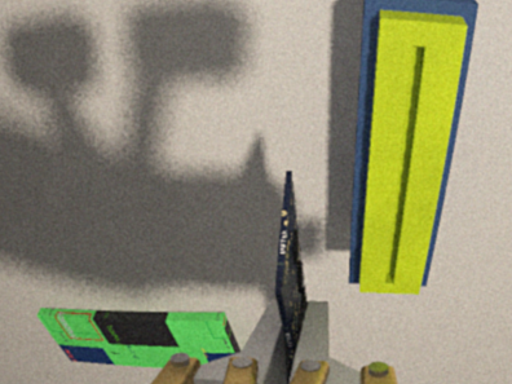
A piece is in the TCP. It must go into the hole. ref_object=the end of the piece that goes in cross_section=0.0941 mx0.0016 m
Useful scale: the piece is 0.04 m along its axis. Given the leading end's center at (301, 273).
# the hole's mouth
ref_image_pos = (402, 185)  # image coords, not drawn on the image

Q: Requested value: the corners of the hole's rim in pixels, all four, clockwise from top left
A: (413, 49), (424, 50), (393, 282), (385, 282)

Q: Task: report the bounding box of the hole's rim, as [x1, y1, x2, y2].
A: [385, 49, 424, 282]

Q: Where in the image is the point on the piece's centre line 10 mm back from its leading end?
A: (300, 297)

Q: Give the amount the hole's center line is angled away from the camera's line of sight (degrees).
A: 37

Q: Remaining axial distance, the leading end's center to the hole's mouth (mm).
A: 14.6 mm

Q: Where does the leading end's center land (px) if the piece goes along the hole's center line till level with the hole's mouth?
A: (305, 244)

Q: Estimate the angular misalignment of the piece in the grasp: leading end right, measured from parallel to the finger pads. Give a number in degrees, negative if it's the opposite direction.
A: -3

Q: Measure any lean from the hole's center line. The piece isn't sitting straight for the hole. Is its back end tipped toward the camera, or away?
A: Away

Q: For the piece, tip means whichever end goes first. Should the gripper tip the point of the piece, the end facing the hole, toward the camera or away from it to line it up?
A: Away from it

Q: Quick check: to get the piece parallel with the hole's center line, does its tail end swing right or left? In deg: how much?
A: 3 degrees left

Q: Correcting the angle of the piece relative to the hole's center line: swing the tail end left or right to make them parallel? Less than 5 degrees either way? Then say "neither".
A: neither

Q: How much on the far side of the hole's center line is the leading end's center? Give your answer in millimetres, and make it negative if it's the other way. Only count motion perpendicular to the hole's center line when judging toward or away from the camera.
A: 27.8

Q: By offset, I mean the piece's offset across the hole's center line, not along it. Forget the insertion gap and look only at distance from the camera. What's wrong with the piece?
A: Too far from the camera.

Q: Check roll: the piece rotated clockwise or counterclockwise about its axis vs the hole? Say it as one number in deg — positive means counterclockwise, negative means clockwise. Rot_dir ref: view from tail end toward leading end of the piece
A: 3
